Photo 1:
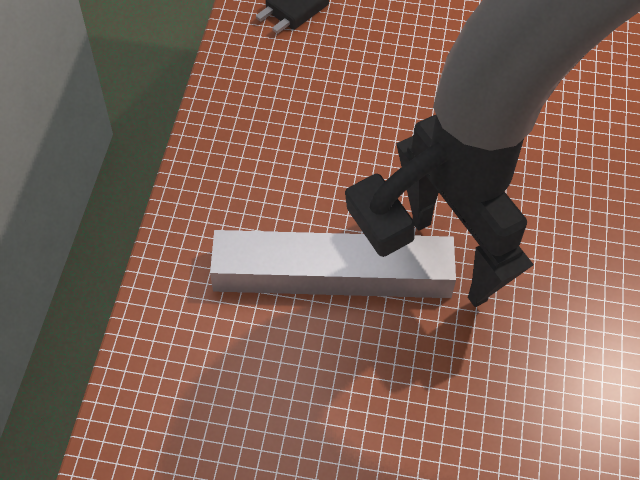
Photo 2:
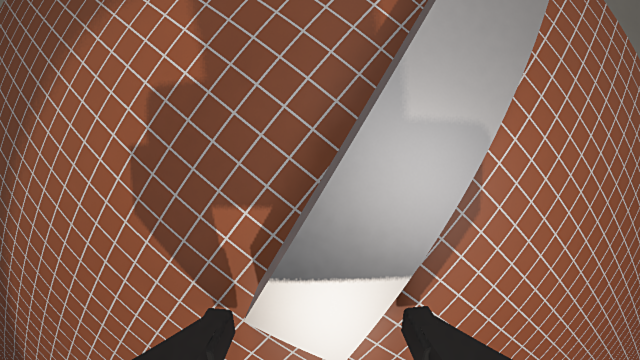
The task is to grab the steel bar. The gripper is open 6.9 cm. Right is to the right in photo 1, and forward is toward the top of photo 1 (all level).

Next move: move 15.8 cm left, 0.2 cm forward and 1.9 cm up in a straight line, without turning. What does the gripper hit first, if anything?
The steel bar
